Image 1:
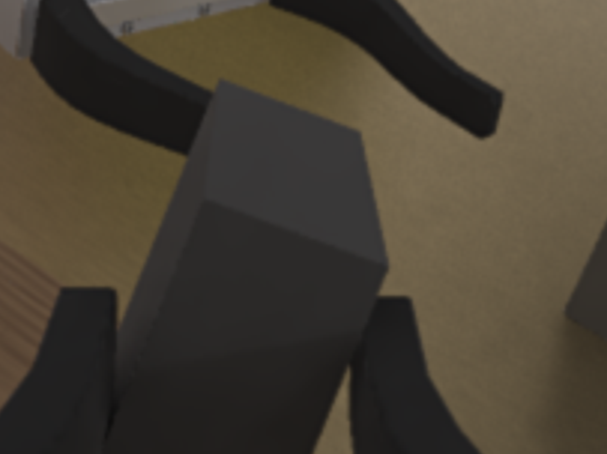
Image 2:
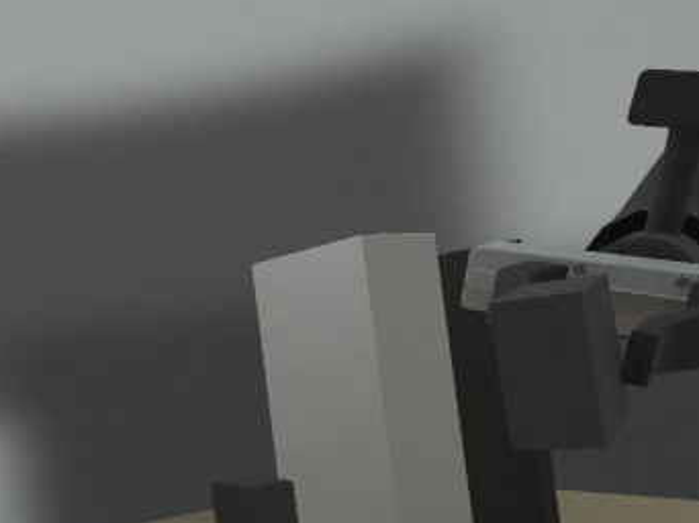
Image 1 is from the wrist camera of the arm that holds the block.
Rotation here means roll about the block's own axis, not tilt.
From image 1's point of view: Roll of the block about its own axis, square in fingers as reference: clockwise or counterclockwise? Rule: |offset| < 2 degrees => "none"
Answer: Clockwise
